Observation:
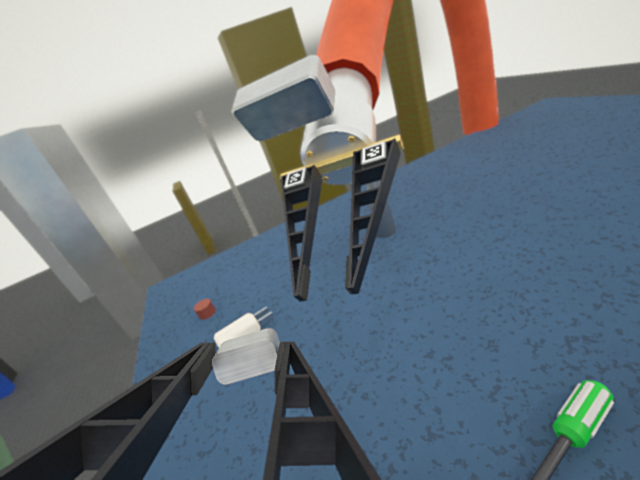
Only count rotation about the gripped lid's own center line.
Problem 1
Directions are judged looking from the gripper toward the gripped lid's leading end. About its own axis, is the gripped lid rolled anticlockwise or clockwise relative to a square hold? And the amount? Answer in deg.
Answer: 16° anticlockwise
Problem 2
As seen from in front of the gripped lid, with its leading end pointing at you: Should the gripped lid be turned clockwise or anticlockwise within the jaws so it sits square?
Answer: Anticlockwise
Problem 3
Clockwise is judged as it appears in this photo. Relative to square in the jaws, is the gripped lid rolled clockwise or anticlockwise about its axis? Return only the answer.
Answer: Anticlockwise
